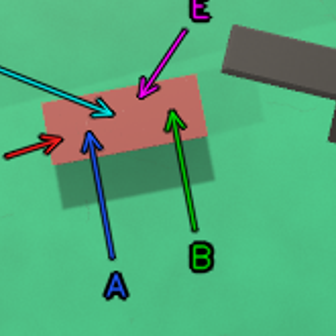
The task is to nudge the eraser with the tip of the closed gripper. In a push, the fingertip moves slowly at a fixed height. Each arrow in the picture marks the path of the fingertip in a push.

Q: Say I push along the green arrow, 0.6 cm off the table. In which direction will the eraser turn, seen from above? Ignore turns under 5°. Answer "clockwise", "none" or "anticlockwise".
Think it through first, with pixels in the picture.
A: The push goes from (194, 229) to (172, 112).
In the picture, it goes mostly up.
The center of mass is at (125, 120).
The push's line passes right of the center of mass.
Pushing up, right of the center of mass, turns it counterclockwise.
Answer: anticlockwise
